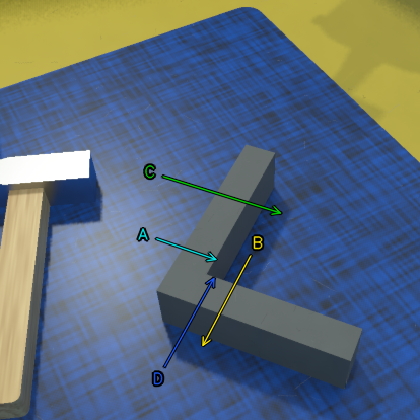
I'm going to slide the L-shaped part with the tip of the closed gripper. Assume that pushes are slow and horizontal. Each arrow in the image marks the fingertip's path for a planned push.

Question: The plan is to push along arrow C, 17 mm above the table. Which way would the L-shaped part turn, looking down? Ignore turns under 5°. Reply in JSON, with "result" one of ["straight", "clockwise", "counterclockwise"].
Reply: {"result": "clockwise"}
